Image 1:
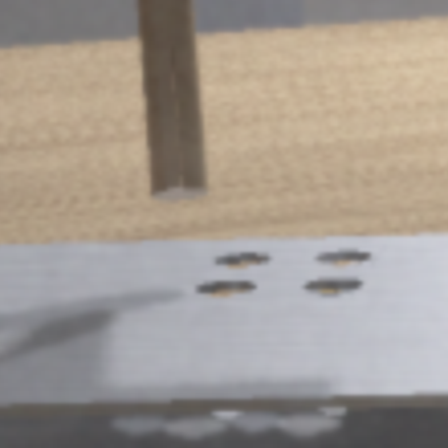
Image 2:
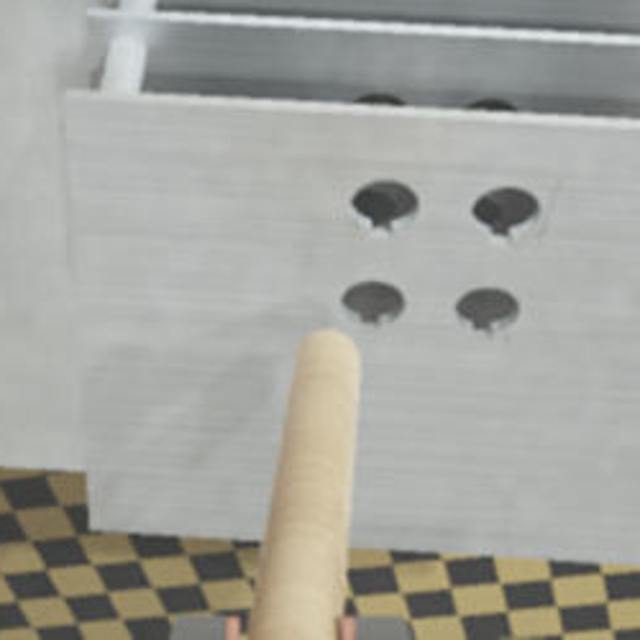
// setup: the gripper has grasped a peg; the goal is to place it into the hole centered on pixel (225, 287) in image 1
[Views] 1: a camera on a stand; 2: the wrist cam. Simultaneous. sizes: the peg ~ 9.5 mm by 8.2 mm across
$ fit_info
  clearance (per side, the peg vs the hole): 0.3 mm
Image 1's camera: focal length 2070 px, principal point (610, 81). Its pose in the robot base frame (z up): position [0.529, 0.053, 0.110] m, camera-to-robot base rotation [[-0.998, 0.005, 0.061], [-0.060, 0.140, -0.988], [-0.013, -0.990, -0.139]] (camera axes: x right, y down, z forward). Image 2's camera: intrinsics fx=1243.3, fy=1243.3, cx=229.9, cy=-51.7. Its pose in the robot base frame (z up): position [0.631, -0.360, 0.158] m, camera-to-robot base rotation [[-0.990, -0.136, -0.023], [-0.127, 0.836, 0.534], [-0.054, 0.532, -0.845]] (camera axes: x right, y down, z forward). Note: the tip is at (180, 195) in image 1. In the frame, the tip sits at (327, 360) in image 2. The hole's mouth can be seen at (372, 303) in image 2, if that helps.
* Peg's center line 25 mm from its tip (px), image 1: (167, 28)
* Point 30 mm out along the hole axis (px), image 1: (217, 80)
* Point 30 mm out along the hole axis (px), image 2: (384, 506)
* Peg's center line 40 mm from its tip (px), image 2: (301, 577)
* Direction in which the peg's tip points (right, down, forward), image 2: [0.14, -0.18, 0.97]
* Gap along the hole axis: 12.9 mm
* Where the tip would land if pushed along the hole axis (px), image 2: (326, 281)
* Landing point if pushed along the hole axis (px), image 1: (184, 282)
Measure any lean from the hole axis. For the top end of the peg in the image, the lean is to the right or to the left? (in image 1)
left
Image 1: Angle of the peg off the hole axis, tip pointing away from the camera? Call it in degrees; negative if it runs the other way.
-22
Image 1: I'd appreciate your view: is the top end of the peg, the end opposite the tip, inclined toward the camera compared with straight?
No
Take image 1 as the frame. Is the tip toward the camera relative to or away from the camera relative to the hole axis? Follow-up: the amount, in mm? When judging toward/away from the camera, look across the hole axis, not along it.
Away, 4.7 mm
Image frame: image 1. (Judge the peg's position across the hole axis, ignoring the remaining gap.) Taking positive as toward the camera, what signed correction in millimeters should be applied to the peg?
+4.7 mm
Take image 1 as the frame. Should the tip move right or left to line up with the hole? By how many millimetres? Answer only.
Right, 5.9 mm
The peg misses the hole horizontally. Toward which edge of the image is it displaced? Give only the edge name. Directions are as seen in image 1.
left
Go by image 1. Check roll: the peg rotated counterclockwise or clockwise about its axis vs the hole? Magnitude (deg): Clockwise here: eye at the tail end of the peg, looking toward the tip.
Counterclockwise, 1°
